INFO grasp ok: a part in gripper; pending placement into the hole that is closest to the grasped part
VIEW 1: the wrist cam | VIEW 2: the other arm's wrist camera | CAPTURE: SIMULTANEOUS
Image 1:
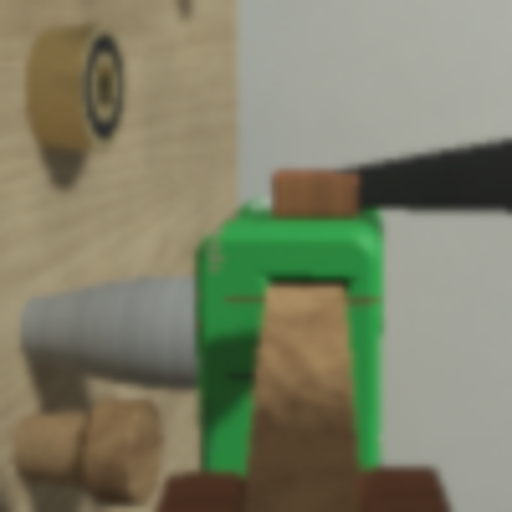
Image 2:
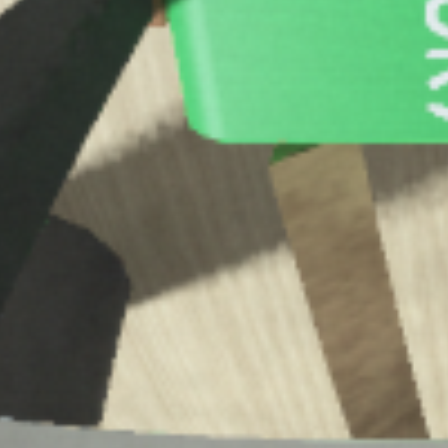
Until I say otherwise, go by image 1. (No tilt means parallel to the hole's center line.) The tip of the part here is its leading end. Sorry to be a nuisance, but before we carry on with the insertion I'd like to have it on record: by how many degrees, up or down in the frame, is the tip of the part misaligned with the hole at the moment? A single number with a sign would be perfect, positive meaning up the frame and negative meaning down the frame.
+6°

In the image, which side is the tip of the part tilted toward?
Left

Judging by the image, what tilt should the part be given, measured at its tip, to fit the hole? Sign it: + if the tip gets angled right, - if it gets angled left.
4°

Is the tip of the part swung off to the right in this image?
No.
